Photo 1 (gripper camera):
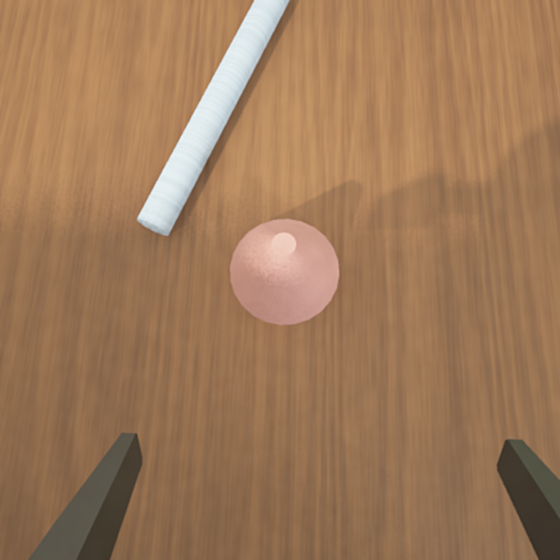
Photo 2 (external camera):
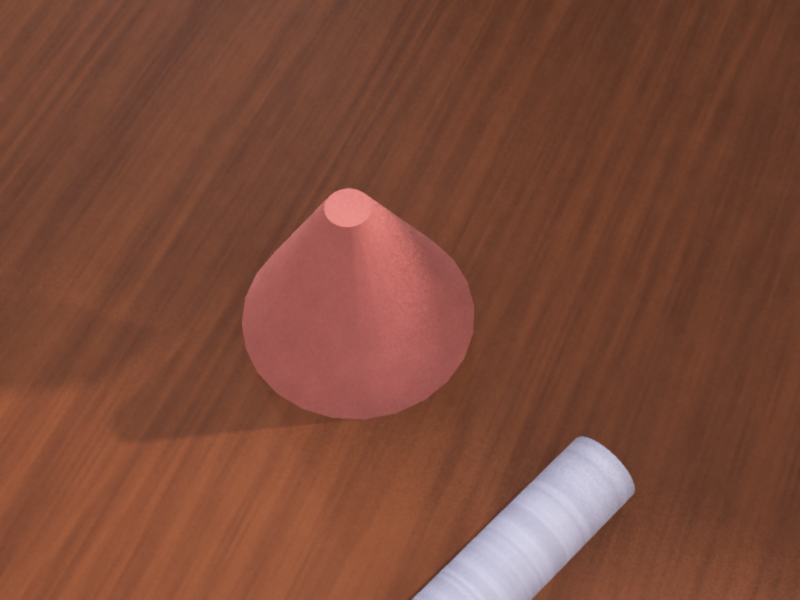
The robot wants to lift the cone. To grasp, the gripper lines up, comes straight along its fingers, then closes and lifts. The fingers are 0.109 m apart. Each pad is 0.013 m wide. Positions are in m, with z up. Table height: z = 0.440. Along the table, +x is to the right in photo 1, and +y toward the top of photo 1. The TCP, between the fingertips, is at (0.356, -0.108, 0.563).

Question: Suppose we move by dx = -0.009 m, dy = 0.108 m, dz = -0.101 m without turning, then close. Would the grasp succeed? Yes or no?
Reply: No

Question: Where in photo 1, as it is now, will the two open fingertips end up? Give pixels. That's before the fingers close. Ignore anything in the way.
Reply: (196, 226) and (379, 228)
